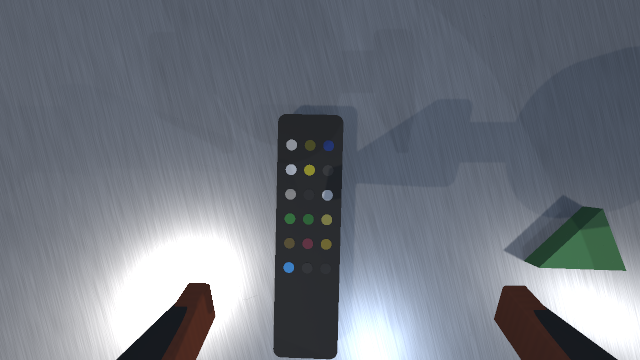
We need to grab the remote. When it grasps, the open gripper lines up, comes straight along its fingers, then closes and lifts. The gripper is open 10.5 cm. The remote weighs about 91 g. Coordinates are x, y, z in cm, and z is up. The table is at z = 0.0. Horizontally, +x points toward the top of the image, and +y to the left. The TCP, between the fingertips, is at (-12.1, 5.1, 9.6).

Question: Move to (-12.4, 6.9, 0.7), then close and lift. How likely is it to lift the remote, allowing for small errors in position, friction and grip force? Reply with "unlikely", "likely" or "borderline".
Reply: likely

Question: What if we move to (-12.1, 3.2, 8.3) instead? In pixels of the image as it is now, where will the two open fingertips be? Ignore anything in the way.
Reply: (270, 286) and (524, 288)

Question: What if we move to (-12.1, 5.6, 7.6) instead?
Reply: (220, 280) and (458, 281)
